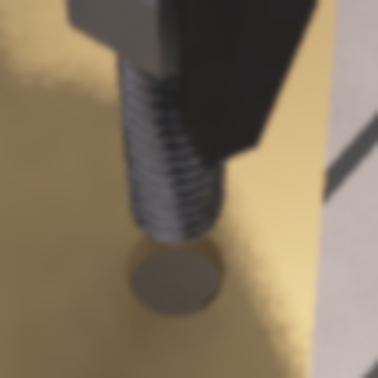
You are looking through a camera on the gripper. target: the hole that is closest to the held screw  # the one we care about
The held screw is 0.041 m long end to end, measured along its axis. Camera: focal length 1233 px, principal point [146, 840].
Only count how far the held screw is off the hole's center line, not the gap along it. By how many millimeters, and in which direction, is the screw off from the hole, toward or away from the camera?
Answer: 3.8 mm away from the camera
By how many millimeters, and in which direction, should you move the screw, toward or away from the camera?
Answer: 3.8 mm toward the camera
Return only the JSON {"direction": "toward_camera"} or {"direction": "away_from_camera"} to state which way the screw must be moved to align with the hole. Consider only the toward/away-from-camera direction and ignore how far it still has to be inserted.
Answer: {"direction": "toward_camera"}
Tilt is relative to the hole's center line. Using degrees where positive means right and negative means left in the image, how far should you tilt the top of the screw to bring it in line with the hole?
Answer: 2°
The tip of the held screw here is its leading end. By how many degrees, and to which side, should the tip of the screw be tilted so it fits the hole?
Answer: 2° to the left
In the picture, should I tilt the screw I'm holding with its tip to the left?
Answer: Yes
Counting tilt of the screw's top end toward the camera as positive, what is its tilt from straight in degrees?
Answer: -4°
